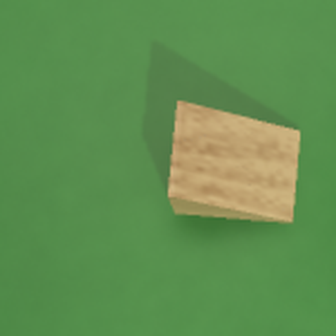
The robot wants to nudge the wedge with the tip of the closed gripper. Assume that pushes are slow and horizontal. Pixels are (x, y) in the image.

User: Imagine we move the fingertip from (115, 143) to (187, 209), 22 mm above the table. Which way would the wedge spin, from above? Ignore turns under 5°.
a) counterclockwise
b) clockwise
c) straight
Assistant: a
